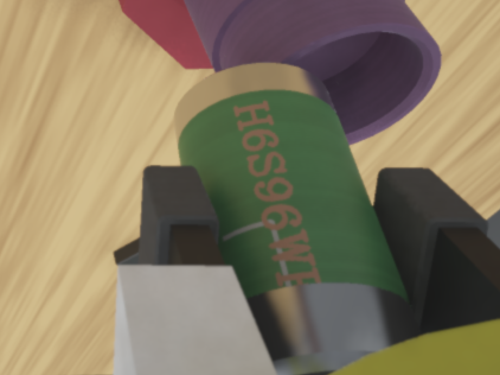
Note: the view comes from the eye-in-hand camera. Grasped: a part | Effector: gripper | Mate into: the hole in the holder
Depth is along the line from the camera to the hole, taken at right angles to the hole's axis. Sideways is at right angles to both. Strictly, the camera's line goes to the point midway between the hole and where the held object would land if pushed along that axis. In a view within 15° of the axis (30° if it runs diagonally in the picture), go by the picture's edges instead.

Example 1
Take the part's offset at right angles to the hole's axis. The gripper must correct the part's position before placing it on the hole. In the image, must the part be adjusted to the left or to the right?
To the right
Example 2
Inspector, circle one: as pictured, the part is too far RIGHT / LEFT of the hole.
Left
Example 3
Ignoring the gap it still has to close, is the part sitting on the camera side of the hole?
Yes
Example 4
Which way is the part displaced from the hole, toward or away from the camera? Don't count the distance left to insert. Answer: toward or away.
toward
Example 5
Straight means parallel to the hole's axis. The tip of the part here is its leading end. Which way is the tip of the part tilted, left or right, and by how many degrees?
Right, 7.3 degrees
